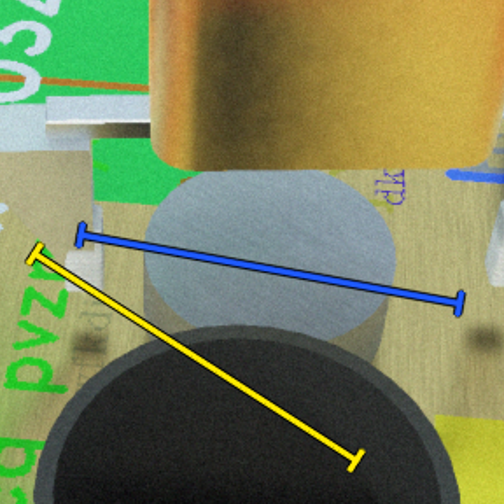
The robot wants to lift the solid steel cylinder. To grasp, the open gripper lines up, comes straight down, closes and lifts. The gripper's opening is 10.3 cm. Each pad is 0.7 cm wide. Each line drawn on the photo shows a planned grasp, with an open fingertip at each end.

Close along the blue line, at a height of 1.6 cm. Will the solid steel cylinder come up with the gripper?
Yes.
